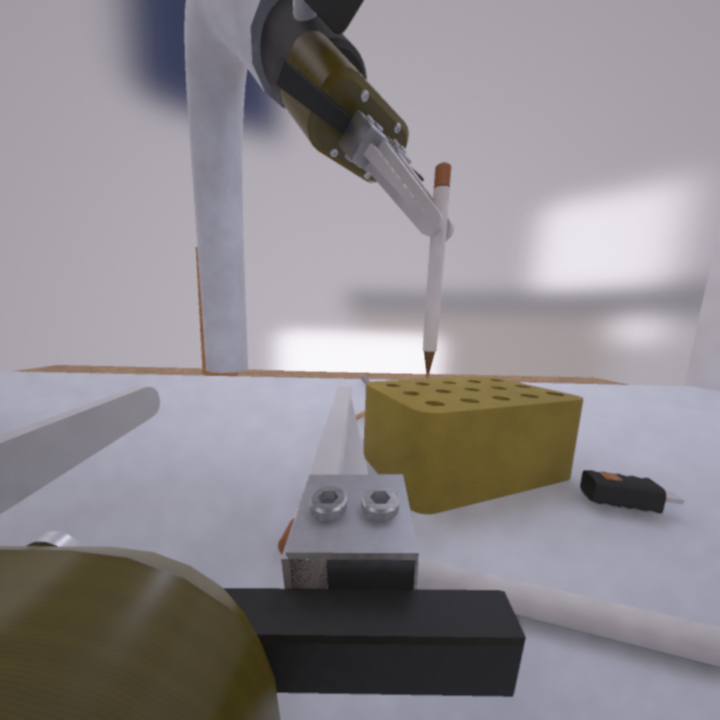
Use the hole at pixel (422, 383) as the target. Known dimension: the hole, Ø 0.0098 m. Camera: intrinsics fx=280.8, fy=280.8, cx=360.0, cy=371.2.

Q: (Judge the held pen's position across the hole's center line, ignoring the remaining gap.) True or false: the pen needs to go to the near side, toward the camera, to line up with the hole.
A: False
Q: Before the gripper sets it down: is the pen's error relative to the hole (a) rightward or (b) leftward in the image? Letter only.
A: a
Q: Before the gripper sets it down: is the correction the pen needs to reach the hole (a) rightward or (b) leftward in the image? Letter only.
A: b
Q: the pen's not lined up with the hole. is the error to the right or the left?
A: to the right
